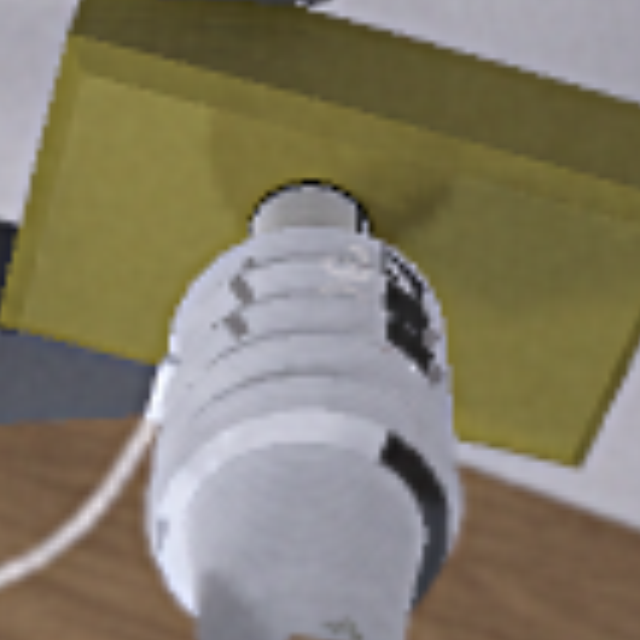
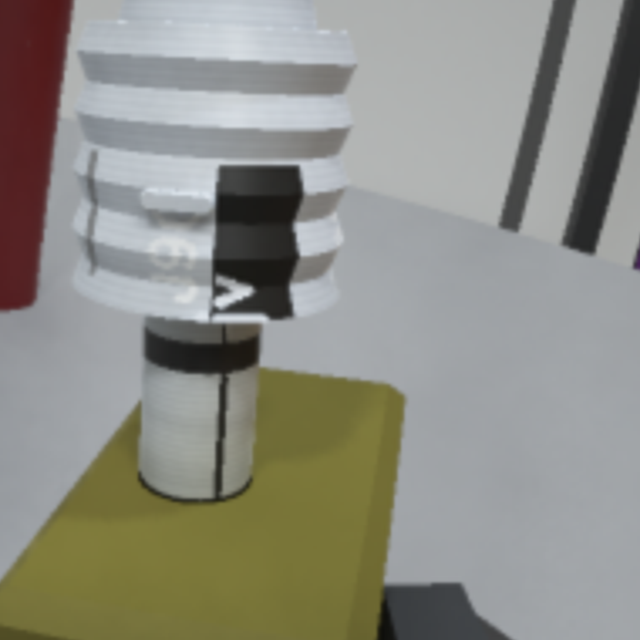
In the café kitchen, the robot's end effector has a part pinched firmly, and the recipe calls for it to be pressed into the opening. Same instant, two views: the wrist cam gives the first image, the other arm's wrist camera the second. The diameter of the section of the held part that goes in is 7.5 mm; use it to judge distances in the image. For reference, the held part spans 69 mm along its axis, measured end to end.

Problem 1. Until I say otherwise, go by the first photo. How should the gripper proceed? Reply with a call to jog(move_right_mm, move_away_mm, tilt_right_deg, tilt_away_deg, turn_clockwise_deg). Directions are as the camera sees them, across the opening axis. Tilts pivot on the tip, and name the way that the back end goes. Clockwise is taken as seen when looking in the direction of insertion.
jog(0.0, 0.0, 0, 0, 0)
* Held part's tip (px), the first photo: (309, 236)
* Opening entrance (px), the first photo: (310, 234)
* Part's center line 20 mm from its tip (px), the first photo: (305, 424)
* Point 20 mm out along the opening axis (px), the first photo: (303, 421)
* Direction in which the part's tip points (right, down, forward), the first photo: [0.01, -0.52, 0.85]
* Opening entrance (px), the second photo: (195, 476)
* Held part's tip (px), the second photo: (195, 474)
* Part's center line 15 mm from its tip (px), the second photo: (206, 257)
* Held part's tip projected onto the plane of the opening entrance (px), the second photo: (195, 476)
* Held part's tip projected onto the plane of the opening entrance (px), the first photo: (309, 235)
